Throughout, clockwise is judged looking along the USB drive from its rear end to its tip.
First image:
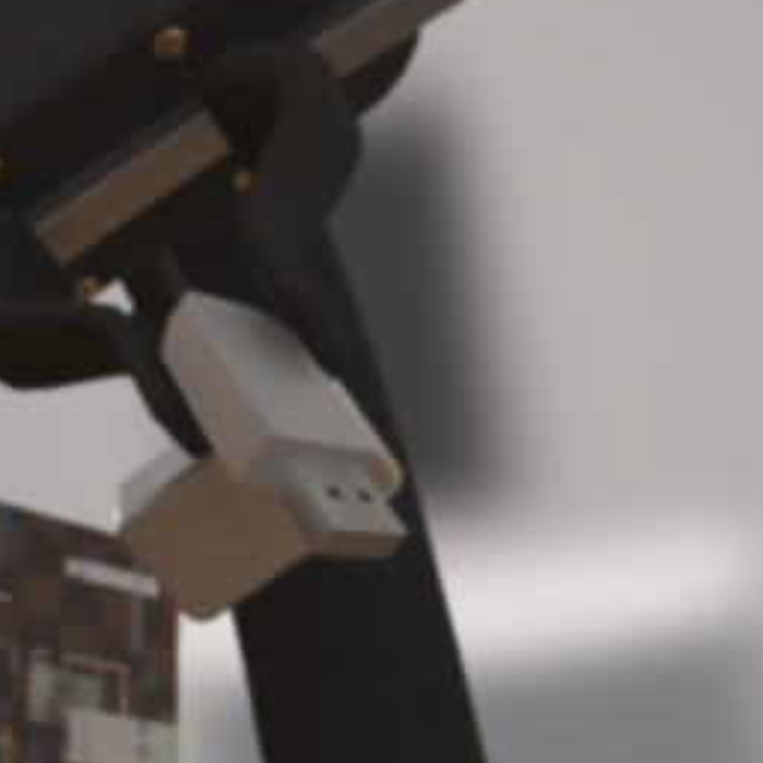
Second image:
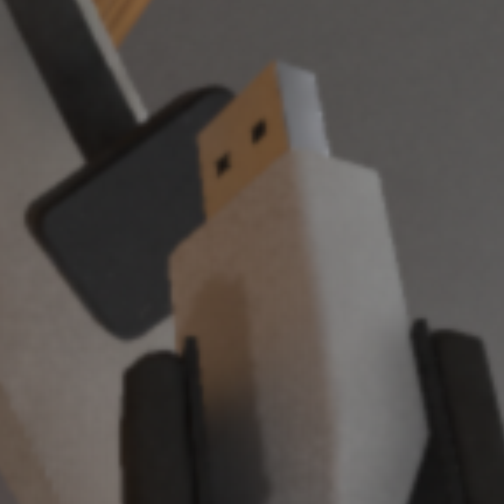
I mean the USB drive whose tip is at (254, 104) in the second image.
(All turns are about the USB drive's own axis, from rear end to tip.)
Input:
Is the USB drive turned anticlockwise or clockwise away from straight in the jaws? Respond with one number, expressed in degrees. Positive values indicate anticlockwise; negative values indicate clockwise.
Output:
-30.1
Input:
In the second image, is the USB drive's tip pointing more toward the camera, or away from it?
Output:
away
